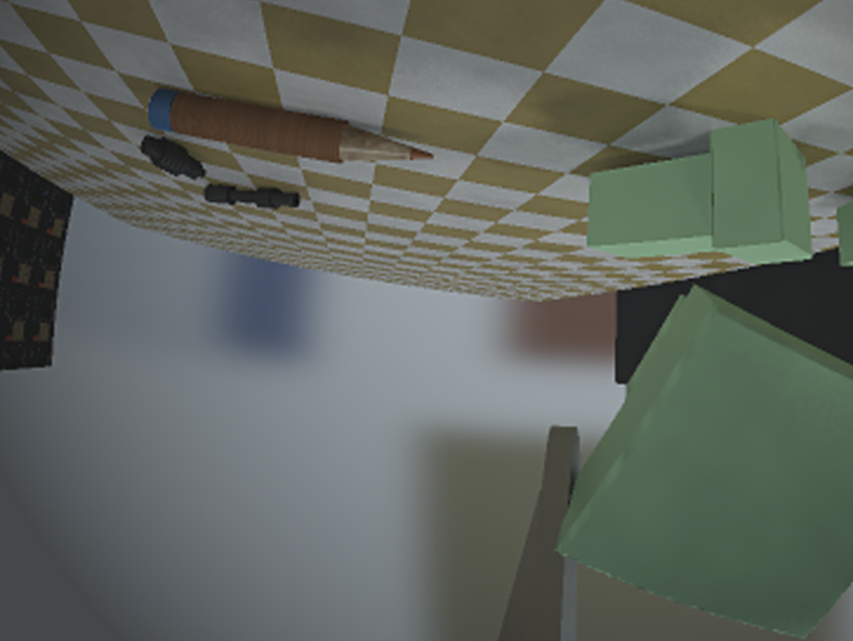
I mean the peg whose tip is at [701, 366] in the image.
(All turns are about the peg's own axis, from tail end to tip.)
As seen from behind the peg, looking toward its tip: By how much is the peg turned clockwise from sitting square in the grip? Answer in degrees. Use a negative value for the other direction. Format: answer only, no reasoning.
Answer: 30.7
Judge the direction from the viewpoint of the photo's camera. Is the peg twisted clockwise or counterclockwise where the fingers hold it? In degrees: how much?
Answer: Clockwise, 30.7°
